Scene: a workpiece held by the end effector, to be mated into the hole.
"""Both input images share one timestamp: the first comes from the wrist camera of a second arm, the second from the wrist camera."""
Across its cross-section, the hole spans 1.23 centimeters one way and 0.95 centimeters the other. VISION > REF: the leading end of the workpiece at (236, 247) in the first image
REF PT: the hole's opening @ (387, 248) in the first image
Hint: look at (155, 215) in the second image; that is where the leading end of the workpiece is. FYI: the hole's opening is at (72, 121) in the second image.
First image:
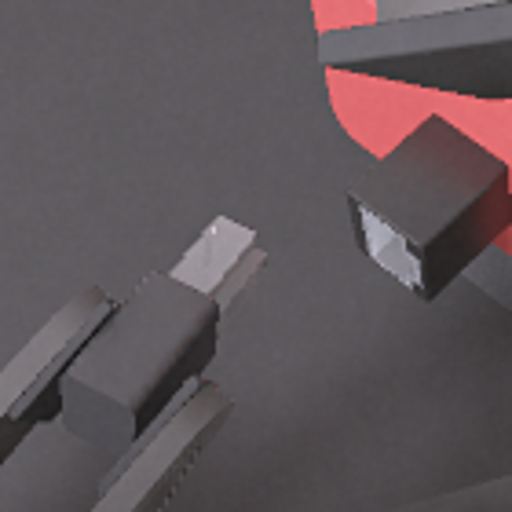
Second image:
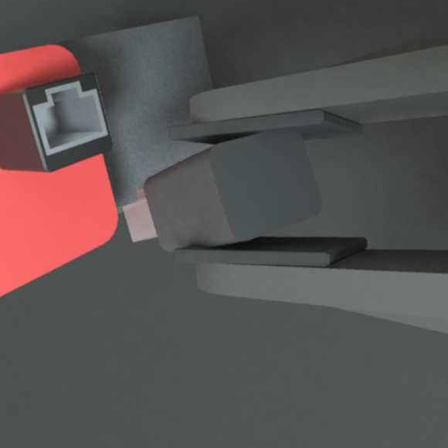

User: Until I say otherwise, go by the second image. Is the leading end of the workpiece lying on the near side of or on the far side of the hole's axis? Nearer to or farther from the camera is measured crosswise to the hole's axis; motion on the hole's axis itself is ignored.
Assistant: far side

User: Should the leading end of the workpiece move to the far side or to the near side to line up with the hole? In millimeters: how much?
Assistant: near side, 9.6 mm

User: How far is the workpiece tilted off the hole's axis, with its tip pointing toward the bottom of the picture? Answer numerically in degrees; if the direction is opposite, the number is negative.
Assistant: 12

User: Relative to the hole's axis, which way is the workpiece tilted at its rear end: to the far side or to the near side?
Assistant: near side

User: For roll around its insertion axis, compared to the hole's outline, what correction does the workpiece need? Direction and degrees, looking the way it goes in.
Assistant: Counterclockwise 6°

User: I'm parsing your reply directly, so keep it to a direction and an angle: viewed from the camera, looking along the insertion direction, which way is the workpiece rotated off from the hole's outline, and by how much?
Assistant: clockwise 6°

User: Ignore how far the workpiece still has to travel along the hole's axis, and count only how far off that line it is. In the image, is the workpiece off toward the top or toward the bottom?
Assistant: Bottom
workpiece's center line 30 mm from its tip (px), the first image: (127, 382)
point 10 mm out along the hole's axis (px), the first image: (339, 292)
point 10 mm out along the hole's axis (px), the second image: (103, 118)
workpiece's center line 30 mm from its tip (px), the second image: (237, 190)
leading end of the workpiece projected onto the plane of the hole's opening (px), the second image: (110, 209)
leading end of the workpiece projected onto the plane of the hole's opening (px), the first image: (300, 190)

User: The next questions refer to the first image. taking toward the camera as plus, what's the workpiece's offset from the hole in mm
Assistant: -12.1 mm

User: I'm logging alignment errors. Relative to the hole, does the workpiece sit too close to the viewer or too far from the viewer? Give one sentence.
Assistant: It sits too far from the viewer.

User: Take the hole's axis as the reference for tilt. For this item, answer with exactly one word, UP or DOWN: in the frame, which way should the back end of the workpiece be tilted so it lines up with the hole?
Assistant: UP

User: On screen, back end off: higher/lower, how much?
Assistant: Lower, 8°
